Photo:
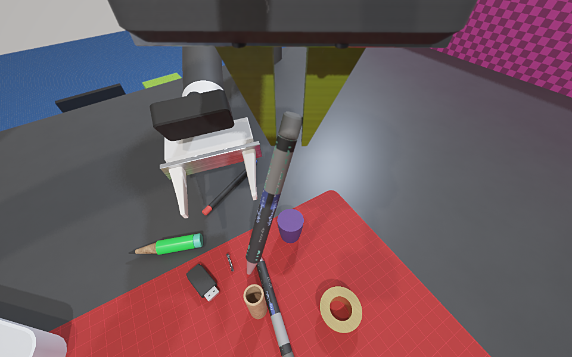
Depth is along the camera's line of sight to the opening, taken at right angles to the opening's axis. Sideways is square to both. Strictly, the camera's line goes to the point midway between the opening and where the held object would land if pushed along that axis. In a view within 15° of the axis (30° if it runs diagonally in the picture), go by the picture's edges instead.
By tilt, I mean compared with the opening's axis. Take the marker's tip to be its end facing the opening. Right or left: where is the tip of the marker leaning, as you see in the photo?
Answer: left
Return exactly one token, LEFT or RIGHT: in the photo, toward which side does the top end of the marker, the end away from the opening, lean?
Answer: RIGHT
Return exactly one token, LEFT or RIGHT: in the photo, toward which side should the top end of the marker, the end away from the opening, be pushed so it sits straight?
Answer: LEFT
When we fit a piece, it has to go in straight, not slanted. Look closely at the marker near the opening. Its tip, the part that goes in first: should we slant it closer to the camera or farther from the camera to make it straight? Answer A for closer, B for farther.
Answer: B
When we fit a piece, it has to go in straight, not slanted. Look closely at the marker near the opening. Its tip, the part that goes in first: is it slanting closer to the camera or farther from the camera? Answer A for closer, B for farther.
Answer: A
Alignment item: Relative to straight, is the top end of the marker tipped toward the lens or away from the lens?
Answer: The top end is tipped 14° away from the lens.
